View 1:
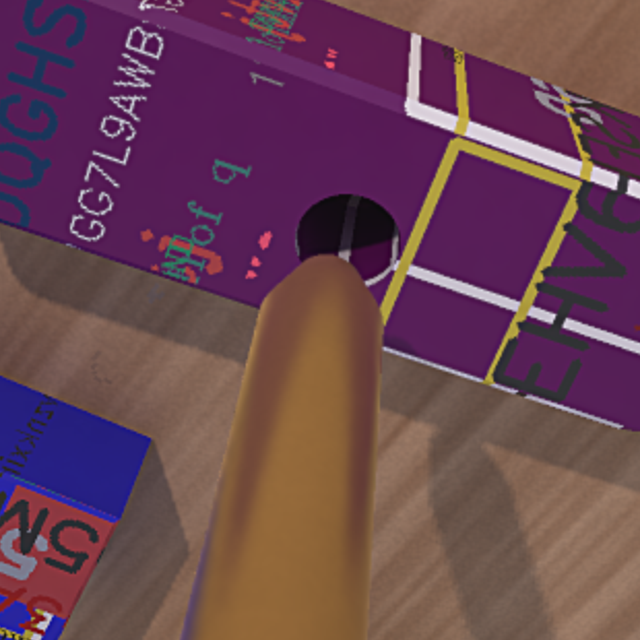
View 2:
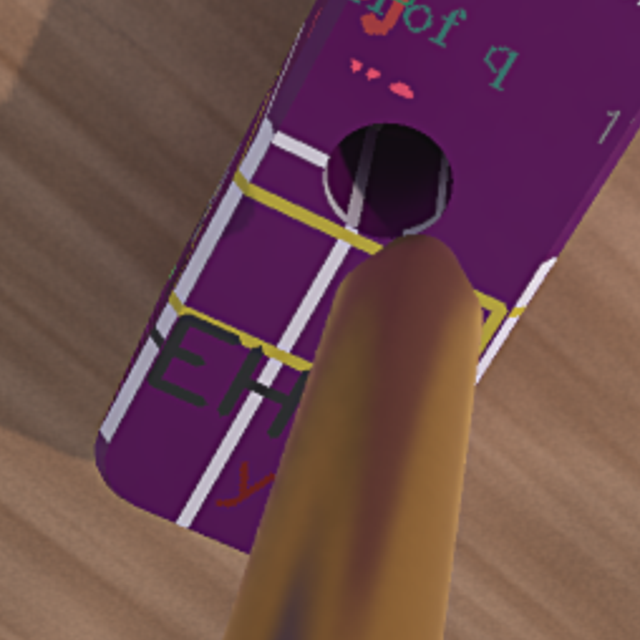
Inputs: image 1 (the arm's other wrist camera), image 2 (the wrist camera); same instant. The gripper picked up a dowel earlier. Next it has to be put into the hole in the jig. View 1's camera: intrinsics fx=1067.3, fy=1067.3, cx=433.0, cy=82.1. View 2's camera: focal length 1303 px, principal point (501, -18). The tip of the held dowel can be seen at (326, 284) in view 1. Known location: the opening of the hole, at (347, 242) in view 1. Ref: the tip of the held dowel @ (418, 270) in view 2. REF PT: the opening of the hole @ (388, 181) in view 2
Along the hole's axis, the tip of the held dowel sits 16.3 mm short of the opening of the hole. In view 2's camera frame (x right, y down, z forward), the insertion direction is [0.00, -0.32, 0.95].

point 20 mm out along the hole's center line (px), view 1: (332, 337)
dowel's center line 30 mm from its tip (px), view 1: (294, 507)
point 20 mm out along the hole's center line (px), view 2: (368, 297)
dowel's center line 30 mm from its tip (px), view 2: (359, 531)
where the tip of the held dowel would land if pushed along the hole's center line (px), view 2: (428, 178)
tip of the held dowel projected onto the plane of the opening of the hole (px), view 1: (340, 213)
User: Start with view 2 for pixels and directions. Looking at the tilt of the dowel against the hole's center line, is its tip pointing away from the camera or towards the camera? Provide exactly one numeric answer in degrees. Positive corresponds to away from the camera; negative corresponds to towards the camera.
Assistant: -1
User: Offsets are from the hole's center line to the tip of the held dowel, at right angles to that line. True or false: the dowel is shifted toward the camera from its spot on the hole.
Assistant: True
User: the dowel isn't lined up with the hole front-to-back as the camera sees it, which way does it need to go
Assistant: back, away from the camera
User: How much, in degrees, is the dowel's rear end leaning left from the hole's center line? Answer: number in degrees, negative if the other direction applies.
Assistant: 3
